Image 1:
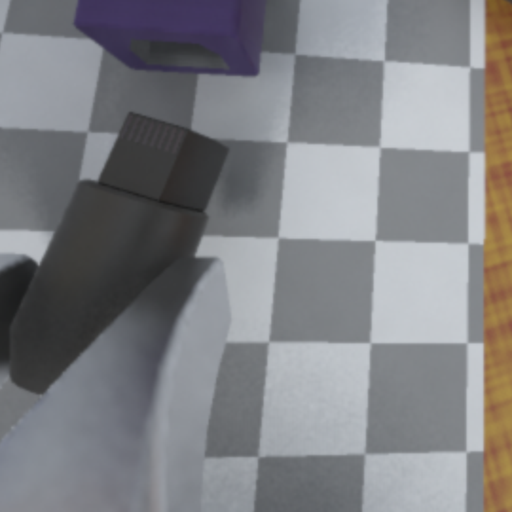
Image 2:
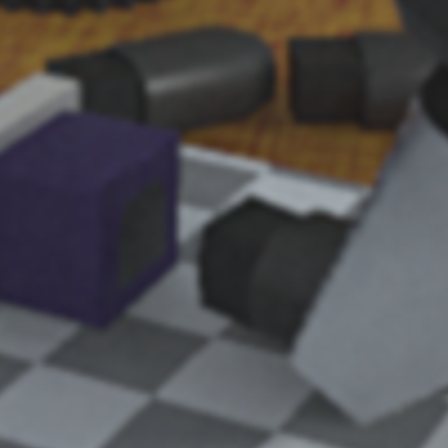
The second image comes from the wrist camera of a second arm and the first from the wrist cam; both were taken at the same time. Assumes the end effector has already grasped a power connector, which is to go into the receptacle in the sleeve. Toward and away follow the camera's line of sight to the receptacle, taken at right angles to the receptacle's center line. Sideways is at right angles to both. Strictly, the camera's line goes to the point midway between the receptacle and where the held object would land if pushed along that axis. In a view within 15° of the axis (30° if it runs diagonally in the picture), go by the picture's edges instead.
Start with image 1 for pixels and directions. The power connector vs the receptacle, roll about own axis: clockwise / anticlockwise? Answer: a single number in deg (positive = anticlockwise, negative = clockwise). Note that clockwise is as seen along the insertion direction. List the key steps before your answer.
Across its tip, its midline runs from (137, 117) to (216, 140)
Matched to the receptacle, that would run from (134, 116) to (218, 141)
So it's rolled about 8° anticlockwise
Answer: 8
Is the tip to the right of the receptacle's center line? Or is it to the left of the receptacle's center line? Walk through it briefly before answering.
Tip at (176, 129), receptacle at (177, 54)
Gap along the axis ≈ 12.2 mm
Pushed straight in, it lands at (186, 55)
Its miss has a component of 8.9 px to the right
Scale that way ≈ 6.79 px/mm
Offset = 8.9 / 6.79 = 1.3 mm
Answer: right
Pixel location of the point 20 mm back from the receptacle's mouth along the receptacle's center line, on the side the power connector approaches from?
(160, 178)
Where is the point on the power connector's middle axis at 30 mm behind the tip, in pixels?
(93, 325)
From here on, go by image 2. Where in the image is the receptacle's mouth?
(143, 230)
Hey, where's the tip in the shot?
(228, 245)
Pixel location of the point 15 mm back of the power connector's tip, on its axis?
(316, 282)
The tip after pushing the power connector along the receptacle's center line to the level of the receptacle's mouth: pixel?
(147, 226)
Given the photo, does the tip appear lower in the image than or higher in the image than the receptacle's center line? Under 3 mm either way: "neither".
neither
